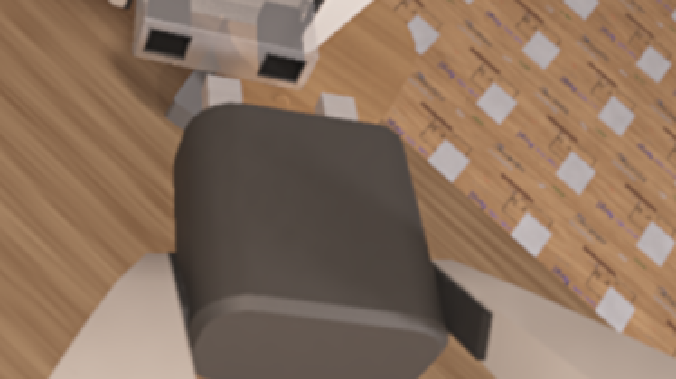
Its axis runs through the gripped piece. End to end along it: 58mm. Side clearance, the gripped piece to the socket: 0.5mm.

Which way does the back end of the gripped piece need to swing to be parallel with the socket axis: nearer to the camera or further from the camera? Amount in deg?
nearer, 0.7°
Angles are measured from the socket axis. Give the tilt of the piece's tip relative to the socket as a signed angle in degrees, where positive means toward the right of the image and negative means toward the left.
-2.5°
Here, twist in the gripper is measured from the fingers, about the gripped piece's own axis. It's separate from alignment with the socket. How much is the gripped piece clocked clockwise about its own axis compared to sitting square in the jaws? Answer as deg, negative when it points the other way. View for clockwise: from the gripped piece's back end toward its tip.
+9.8
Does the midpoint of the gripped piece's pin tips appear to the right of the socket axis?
yes
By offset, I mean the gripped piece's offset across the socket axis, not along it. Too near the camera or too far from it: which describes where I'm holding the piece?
Too far from it.
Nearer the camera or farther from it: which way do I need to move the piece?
Nearer the camera.
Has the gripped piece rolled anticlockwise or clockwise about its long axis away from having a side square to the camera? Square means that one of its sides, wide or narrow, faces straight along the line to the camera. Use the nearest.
clockwise
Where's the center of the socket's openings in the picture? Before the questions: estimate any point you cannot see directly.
(225,56)
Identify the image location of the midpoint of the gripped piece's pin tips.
(277,92)
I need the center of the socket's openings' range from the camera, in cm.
17.6 cm
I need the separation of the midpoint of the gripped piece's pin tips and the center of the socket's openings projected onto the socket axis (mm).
2.5 mm
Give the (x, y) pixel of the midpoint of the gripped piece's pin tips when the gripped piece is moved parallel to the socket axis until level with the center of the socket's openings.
(276,83)
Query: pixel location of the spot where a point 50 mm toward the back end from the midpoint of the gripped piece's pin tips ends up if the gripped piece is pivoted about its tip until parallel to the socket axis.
(292,310)
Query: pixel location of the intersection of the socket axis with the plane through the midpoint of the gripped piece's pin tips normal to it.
(225,65)
